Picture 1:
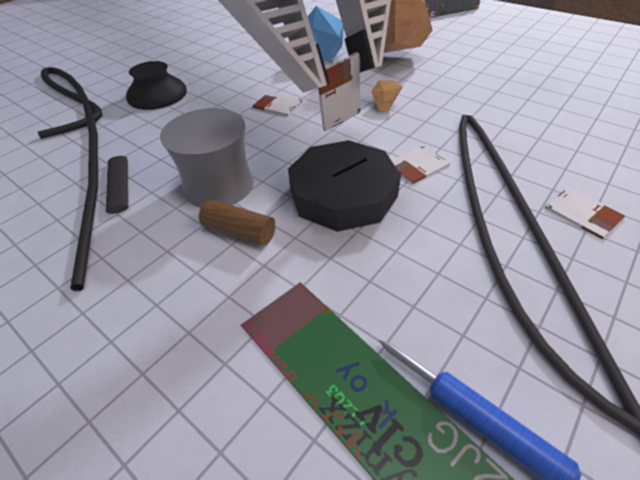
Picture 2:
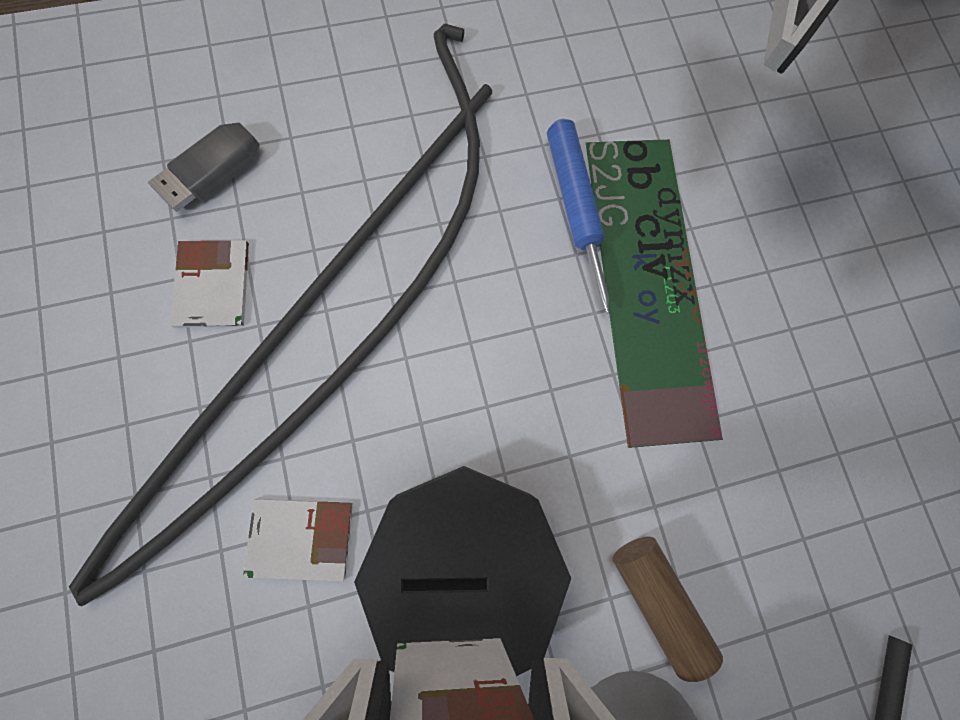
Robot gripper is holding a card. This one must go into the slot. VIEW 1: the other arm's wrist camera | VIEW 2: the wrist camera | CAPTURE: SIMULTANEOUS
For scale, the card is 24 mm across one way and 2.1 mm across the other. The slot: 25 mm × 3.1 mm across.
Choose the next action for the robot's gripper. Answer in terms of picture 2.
Tilt the card's tail end 4.9° left, pivoting on its leading end. Move the card 1.9 mm left and 4.8 mm towards the camera. Then push it straight in.
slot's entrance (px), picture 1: (349, 167)
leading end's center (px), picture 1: (342, 121)
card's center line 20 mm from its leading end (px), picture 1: (339, 86)
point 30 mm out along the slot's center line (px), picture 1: (350, 120)
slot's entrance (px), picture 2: (445, 585)
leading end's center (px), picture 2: (449, 645)
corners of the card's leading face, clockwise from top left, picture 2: (397, 643), (500, 638), (500, 647), (397, 653)
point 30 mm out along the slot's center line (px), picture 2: (442, 626)
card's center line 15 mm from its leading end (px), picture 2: (454, 679)
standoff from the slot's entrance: 27.6 mm
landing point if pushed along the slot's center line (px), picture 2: (450, 603)
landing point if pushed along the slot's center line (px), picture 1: (341, 164)
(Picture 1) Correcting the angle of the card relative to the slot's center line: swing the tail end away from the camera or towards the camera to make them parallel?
away
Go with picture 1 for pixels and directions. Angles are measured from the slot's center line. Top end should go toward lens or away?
away
